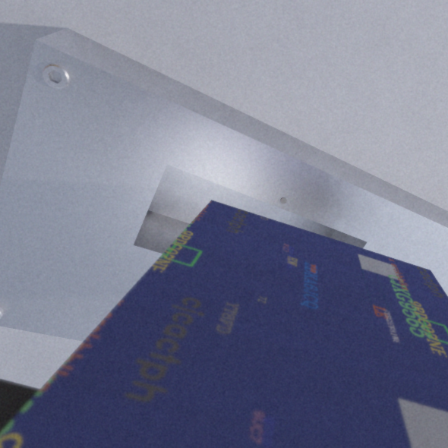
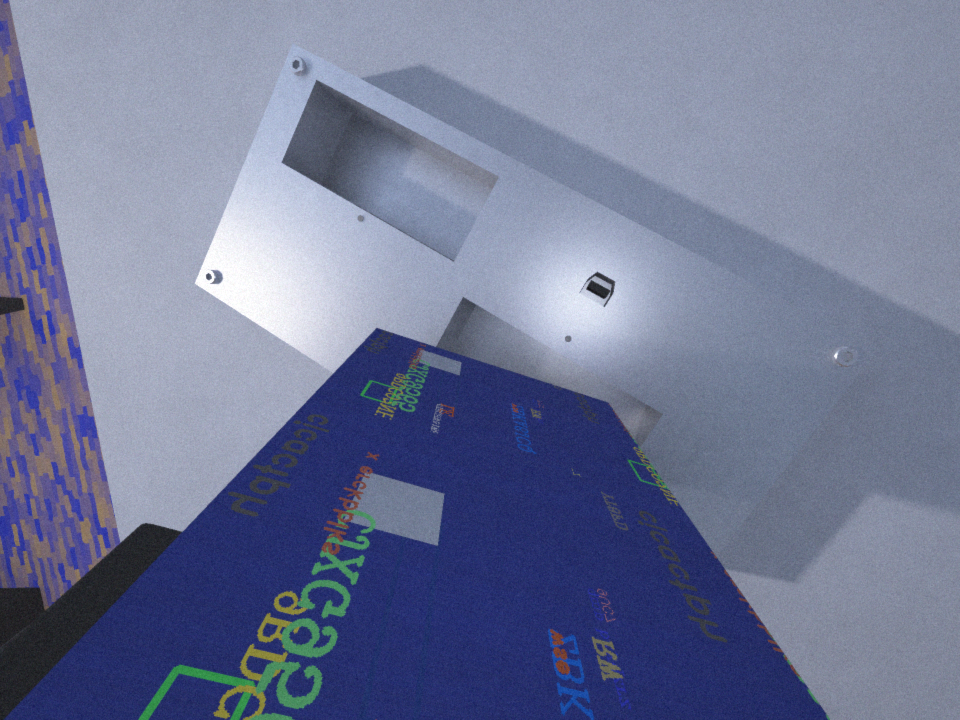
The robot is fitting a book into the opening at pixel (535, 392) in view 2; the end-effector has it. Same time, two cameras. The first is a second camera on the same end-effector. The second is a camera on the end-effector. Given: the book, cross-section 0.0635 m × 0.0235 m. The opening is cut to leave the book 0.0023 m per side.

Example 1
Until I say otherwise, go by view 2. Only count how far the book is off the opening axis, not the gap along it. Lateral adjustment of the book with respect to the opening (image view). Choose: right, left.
Right
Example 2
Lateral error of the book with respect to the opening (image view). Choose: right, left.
Left
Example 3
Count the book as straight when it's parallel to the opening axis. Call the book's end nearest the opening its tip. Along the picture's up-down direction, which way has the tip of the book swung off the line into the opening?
Upward
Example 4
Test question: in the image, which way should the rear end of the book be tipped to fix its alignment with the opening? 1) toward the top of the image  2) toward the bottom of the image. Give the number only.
1
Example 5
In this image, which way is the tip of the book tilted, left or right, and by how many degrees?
Left, 12.1 degrees
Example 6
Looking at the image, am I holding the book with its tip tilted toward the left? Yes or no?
Yes
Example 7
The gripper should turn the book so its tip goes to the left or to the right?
So the tip goes to the right.
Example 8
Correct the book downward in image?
No
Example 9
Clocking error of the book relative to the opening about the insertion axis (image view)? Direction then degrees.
CCW 9.7 deg
